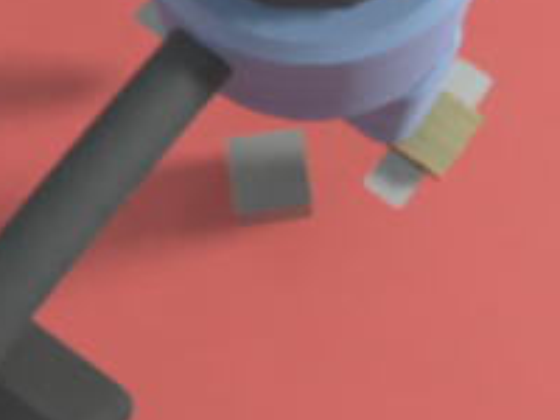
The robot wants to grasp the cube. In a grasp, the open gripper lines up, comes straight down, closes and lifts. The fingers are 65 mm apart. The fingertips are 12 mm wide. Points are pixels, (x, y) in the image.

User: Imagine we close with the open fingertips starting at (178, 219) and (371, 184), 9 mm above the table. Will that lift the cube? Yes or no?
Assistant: Yes
